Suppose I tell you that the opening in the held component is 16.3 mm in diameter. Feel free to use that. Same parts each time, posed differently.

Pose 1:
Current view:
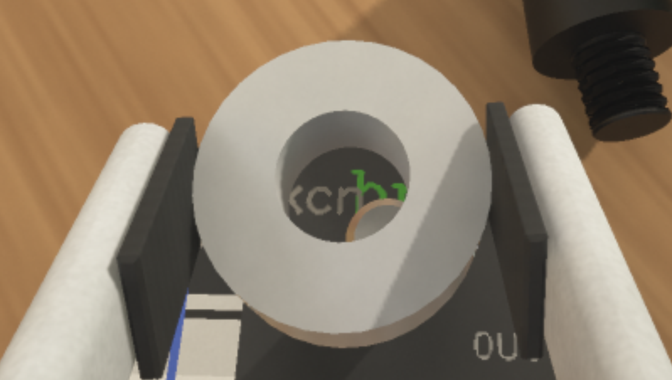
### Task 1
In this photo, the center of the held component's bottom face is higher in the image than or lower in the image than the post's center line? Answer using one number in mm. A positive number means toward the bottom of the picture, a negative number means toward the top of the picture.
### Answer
0
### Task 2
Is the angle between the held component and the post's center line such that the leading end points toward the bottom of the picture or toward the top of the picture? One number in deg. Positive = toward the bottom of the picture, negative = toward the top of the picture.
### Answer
0
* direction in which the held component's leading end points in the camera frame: [0.00, 0.49, 0.87]

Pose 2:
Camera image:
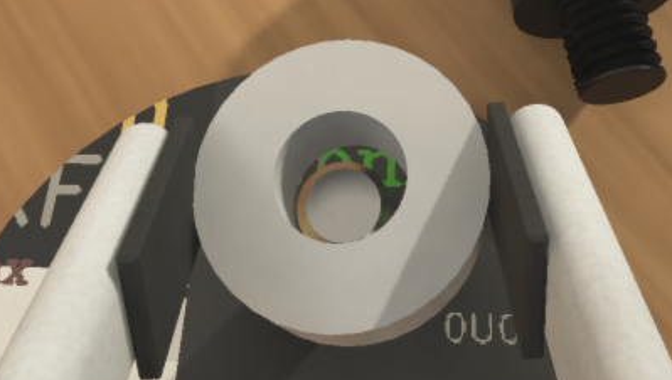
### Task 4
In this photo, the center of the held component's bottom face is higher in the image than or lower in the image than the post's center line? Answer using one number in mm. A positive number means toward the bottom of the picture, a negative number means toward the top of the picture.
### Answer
0
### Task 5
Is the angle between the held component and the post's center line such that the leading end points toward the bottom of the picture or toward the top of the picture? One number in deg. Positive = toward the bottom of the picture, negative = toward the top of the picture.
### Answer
0
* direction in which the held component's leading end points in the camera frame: [0.07, 0.47, 0.88]

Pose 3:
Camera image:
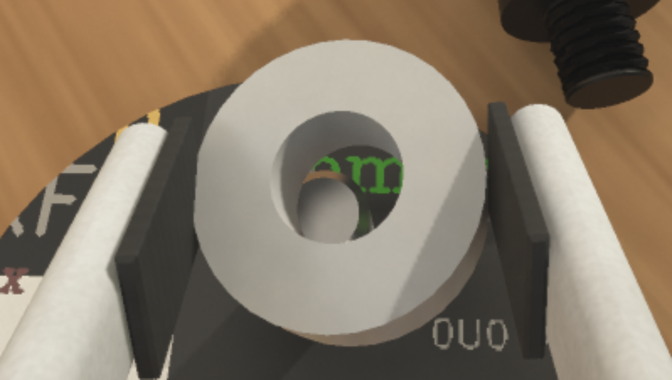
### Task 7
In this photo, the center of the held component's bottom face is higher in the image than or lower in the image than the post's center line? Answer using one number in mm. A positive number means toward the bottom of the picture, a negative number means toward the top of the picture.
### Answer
0
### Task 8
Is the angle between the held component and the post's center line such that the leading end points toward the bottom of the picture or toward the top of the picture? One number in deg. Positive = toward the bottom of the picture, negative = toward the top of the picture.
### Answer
0
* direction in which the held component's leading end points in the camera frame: [0.13, 0.46, 0.88]

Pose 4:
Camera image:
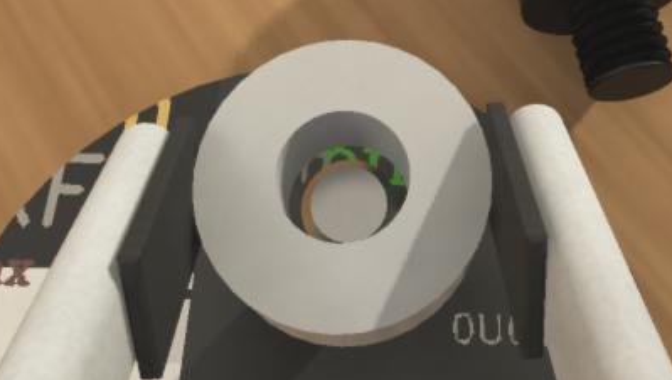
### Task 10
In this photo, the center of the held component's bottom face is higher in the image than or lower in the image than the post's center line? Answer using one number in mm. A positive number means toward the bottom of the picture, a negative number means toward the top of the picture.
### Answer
0
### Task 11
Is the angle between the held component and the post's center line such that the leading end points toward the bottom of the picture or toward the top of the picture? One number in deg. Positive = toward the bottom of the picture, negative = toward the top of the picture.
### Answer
0
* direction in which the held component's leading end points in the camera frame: [0.00, 0.47, 0.88]

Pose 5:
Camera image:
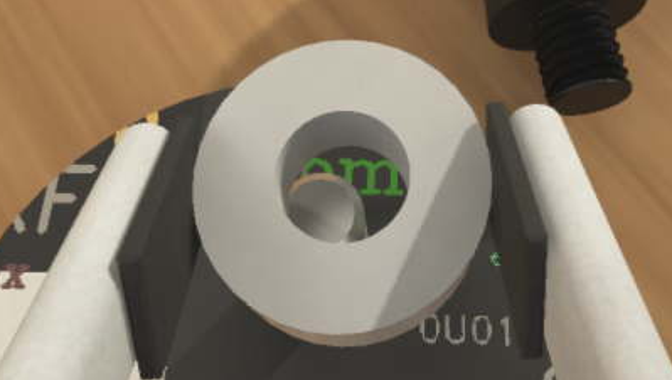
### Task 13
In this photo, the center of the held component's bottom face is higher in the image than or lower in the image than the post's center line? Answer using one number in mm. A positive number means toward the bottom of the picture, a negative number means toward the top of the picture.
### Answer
1
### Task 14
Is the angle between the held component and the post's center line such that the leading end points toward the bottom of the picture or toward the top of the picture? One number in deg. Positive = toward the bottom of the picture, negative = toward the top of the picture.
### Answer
0
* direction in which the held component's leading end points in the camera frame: [0.00, 0.47, 0.88]

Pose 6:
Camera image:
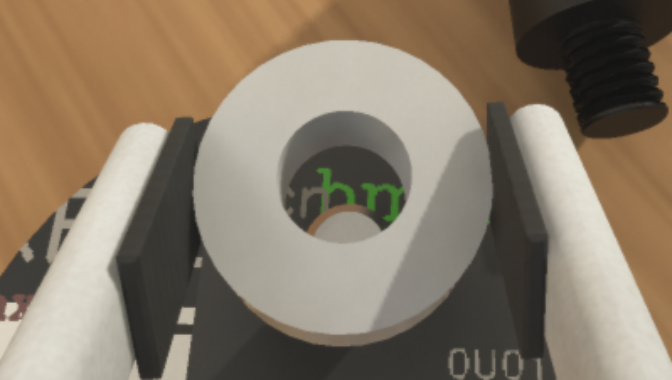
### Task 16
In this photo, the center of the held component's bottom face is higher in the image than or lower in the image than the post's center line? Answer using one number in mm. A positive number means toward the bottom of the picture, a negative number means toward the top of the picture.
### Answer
-5
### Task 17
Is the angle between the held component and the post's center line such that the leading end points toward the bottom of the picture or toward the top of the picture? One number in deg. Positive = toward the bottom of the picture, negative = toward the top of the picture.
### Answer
0
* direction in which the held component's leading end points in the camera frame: [-0.04, 0.47, 0.88]

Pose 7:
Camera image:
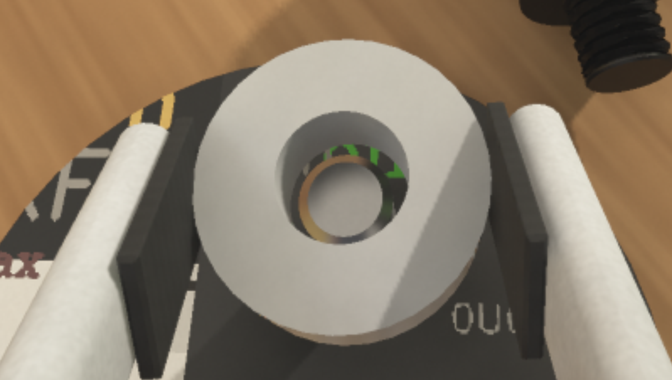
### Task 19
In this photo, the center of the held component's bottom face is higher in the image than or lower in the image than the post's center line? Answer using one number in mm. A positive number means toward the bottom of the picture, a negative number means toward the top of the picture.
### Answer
1
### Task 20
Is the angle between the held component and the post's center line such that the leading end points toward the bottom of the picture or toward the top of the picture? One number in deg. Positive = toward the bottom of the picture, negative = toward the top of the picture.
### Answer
0
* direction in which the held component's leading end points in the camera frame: [0.03, 0.46, 0.89]

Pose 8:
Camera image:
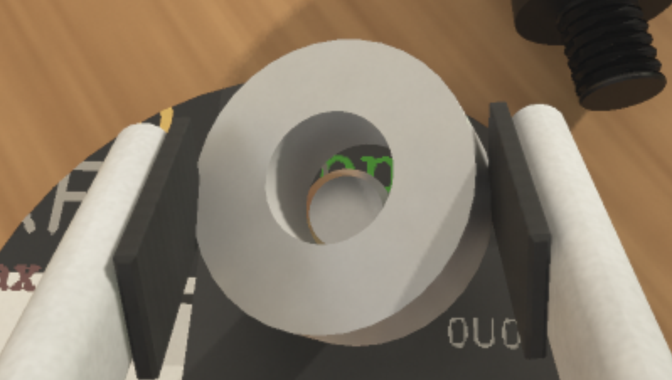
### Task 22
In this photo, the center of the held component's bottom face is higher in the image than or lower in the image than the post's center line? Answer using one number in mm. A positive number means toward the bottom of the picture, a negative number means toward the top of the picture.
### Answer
0
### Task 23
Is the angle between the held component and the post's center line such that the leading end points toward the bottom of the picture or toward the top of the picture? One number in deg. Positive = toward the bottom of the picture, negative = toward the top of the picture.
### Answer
-1
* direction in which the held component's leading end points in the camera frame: [0.27, 0.45, 0.85]
